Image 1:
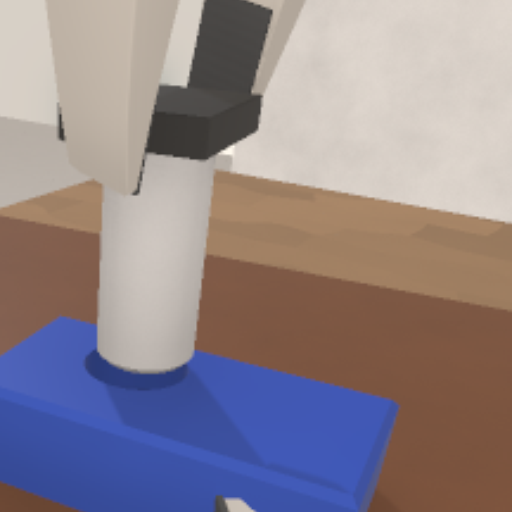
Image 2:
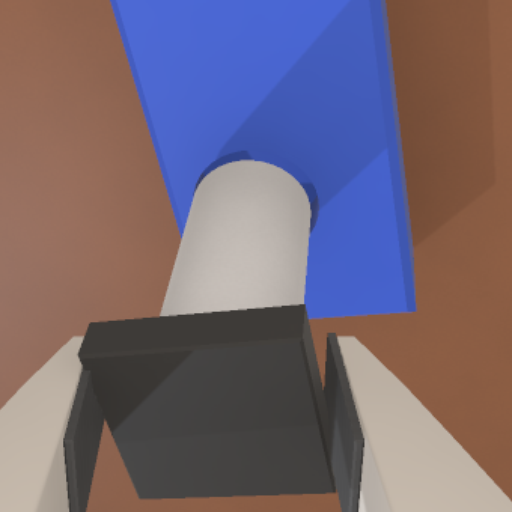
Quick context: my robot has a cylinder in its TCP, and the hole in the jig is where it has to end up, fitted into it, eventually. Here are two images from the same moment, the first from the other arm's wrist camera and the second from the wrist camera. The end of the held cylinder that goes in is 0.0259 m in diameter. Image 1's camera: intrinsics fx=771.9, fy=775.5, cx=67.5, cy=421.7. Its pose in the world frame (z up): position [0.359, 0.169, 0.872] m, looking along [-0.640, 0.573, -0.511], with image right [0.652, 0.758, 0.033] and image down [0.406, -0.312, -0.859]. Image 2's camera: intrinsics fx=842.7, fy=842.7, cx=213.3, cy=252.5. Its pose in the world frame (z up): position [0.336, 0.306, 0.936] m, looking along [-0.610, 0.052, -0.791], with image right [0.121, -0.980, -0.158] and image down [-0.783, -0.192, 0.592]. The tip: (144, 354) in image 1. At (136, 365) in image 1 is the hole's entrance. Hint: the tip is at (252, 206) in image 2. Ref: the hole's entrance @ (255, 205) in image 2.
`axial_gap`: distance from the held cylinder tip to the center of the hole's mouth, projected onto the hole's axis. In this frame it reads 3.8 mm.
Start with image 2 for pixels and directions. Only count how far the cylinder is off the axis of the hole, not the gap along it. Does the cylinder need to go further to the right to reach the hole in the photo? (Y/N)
Y

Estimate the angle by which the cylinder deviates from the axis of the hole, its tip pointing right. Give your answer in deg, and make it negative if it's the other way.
-1

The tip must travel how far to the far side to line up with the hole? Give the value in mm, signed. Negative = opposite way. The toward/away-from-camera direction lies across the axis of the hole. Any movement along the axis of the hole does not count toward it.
2.1

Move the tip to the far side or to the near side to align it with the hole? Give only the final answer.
Far side
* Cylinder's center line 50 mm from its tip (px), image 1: (159, 162)
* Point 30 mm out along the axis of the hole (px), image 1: (145, 258)
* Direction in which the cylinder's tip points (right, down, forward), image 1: [-0.02, 0.85, 0.53]
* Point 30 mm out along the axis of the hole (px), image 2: (237, 289)
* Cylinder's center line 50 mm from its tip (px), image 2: (223, 366)
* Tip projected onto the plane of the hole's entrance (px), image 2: (254, 197)
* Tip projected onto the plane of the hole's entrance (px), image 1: (143, 367)
